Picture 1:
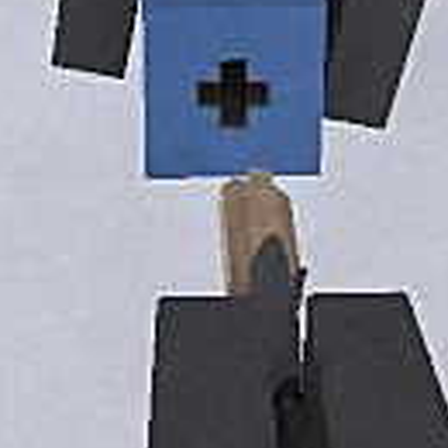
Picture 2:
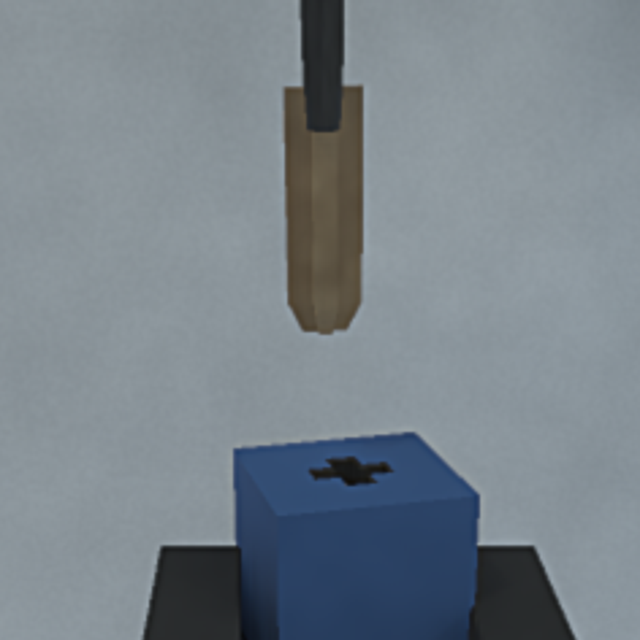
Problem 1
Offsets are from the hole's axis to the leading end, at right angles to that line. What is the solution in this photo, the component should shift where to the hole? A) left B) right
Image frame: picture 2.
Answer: B
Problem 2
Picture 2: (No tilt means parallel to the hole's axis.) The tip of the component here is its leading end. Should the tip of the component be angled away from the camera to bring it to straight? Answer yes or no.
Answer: yes
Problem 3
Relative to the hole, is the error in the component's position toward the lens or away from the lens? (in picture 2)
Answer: Away from the lens
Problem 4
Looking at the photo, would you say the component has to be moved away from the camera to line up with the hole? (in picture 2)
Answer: No
